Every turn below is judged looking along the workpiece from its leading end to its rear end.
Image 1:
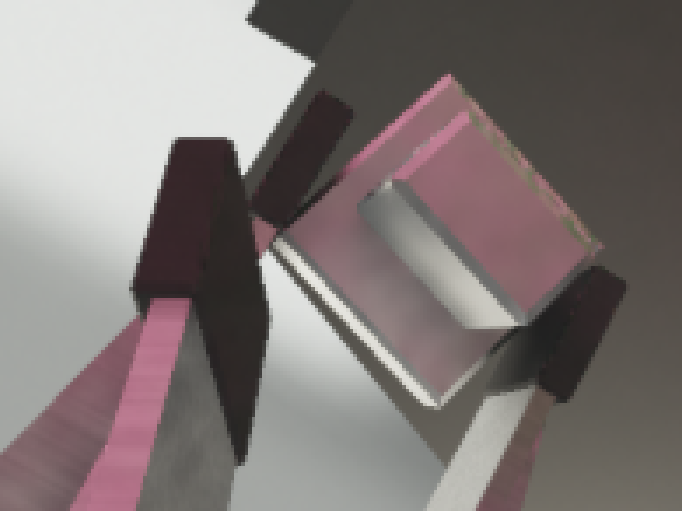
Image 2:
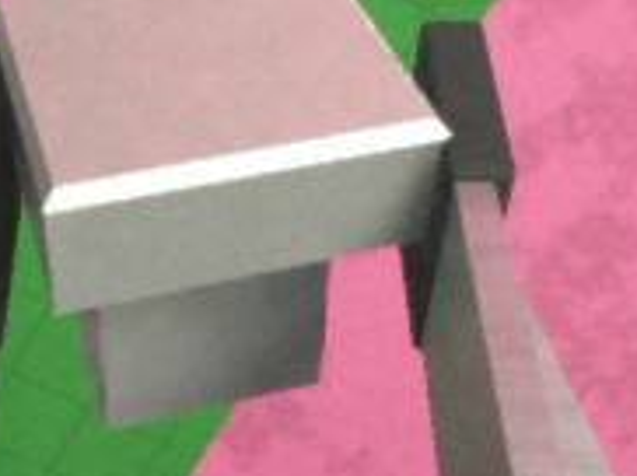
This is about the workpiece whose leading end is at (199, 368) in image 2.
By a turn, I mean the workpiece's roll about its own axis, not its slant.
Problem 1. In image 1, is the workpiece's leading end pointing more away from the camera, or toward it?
toward

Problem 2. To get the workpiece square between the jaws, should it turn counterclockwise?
yes
